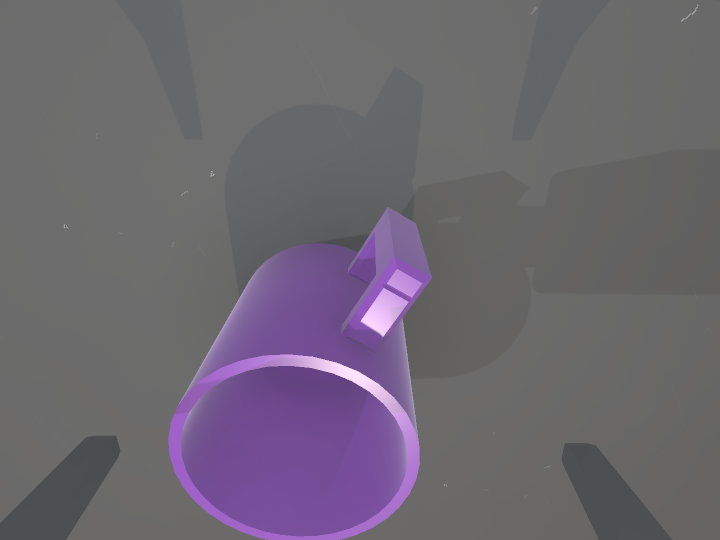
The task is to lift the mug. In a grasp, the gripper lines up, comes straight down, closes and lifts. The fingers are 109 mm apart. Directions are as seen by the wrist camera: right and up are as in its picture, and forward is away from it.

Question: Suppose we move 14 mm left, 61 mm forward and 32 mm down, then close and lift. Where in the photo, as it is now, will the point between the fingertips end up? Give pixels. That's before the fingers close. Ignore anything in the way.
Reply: (310, 468)

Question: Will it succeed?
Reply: No
